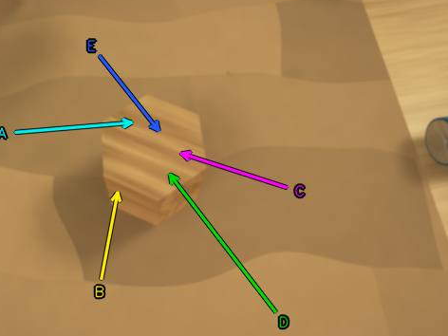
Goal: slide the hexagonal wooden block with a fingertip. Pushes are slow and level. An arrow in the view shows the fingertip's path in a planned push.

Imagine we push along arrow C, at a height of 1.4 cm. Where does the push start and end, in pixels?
From [286, 187] to [181, 153]

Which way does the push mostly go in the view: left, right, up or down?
left

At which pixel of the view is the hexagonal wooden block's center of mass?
[152, 163]

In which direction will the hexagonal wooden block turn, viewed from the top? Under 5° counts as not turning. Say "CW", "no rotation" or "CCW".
CCW
